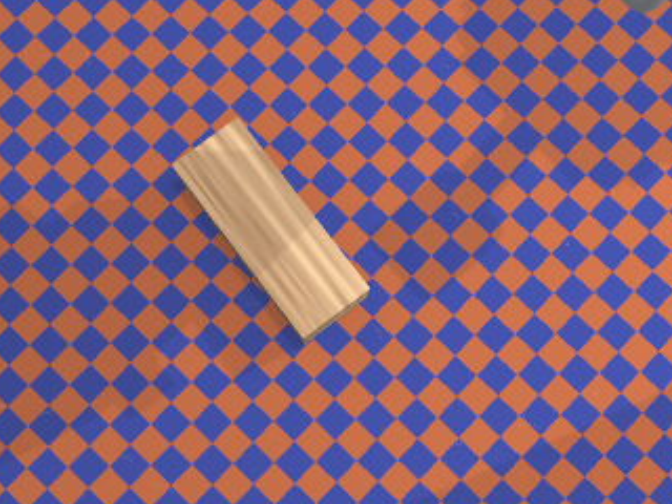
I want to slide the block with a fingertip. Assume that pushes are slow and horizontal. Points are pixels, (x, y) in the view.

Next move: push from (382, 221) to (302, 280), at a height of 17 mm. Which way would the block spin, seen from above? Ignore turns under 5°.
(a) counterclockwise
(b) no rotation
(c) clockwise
c

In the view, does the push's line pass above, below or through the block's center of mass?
Below it

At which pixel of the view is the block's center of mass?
(271, 232)

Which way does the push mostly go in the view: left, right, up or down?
left
